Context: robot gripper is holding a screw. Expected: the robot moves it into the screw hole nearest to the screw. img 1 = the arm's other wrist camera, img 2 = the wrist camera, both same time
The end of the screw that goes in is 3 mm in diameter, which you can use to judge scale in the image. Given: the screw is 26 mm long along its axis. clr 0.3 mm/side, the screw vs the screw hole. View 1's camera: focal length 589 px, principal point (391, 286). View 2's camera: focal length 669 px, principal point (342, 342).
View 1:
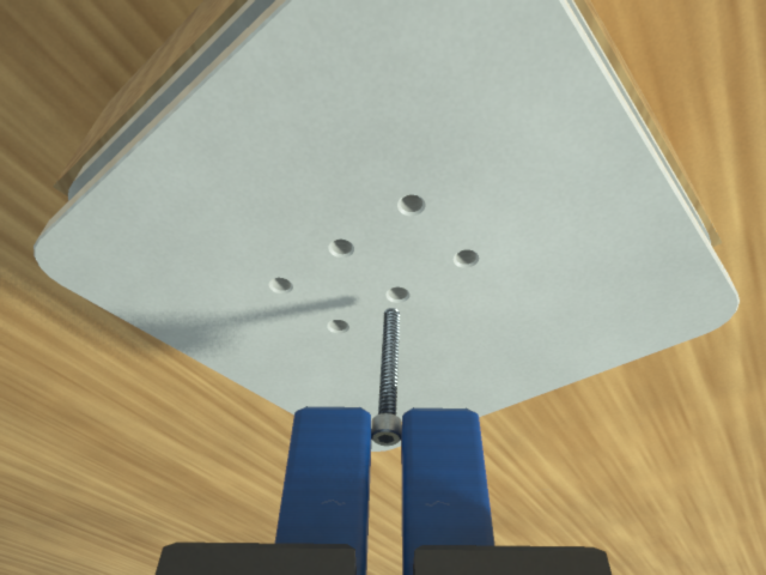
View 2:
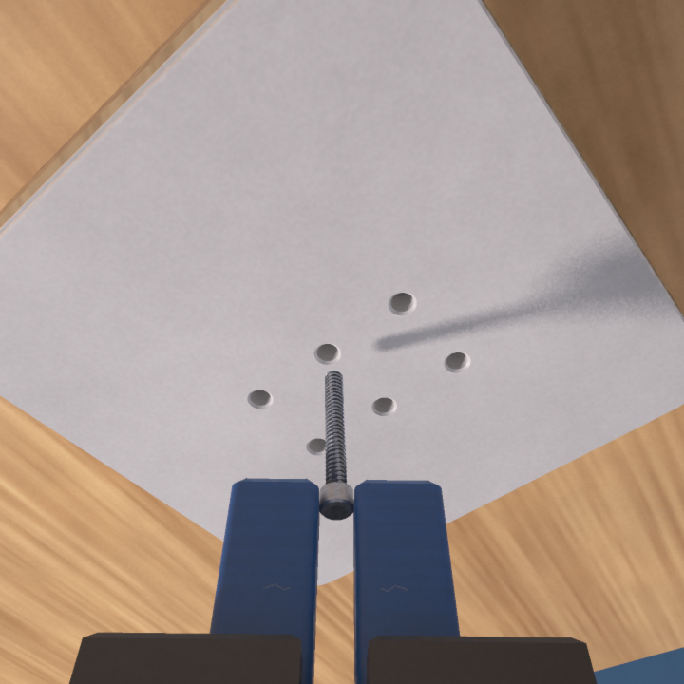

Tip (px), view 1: (391, 312)
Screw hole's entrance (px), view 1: (397, 295)
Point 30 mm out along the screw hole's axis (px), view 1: (394, 441)
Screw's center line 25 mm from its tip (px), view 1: (386, 433)
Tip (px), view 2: (333, 376)
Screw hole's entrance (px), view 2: (327, 354)
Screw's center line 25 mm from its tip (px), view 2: (336, 505)
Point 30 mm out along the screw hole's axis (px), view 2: (327, 495)
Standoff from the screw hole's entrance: 4.9 mm
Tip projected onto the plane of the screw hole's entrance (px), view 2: (333, 357)
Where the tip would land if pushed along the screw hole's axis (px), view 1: (392, 292)
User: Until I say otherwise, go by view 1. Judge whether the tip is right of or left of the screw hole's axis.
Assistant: Left
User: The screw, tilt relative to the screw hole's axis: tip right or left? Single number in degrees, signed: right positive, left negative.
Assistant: 1
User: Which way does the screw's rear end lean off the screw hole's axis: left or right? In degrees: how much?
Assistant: Left, 1 degree
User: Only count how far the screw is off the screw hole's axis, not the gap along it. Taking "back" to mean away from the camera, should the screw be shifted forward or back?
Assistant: back
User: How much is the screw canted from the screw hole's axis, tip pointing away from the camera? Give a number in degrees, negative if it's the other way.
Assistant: 3
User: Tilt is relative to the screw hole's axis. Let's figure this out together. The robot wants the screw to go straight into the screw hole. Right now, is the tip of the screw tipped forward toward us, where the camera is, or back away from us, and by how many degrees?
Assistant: Back away from us, 3 degrees.
